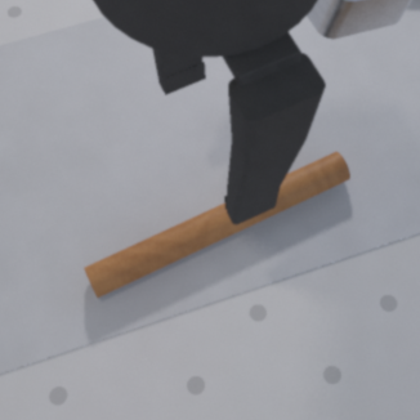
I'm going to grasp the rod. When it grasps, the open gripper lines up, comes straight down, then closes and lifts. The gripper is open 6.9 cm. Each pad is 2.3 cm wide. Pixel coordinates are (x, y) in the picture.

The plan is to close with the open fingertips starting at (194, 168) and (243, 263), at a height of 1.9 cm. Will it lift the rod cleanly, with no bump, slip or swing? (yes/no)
no
